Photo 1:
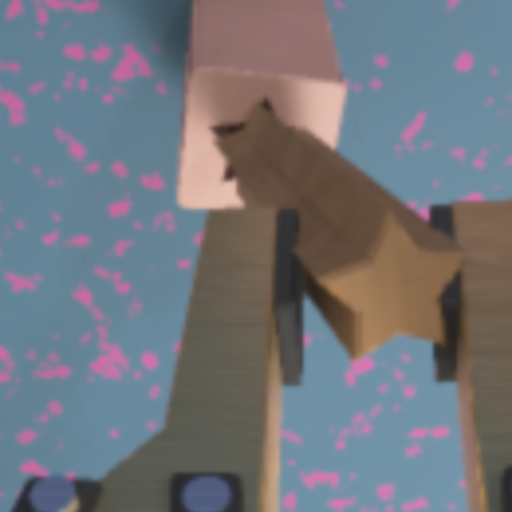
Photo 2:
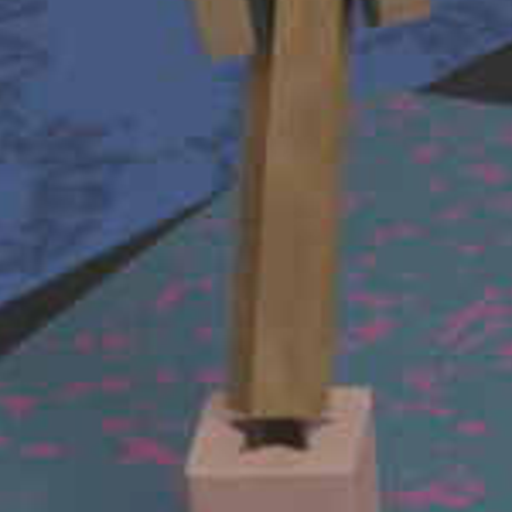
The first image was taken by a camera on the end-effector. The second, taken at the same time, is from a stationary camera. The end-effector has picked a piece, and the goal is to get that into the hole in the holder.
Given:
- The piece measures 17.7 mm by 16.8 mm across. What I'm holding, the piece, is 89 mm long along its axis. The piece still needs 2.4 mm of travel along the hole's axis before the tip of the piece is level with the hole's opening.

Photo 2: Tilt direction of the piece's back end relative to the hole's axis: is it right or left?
right
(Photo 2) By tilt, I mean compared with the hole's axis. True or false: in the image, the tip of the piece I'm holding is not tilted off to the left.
False
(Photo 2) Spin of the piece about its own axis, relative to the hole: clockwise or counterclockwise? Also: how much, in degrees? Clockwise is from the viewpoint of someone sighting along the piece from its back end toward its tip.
counterclockwise, 12°
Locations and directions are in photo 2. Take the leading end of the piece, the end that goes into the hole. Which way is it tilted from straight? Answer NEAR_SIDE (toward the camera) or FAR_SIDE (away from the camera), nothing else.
NEAR_SIDE
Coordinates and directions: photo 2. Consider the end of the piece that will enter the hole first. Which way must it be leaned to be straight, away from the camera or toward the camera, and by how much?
Away from the camera, 17°
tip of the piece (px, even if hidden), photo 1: [260, 148]
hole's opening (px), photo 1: [259, 146]
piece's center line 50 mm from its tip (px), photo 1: [319, 210]
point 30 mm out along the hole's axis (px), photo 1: [265, 231]
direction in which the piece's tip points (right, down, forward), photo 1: [-0.26, -0.23, 0.94]
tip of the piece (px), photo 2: [278, 414]
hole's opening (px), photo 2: [279, 429]
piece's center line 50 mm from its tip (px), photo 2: [297, 121]
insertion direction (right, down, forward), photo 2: [0.05, 0.96, 0.28]
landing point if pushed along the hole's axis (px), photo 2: [279, 426]
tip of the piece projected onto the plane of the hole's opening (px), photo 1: [259, 142]
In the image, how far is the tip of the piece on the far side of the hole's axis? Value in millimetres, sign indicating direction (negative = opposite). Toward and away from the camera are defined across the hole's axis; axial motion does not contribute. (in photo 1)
-0.8
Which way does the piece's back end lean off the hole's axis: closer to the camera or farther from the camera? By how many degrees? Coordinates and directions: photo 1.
closer, 17°
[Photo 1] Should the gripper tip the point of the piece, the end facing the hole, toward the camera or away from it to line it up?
Toward the camera
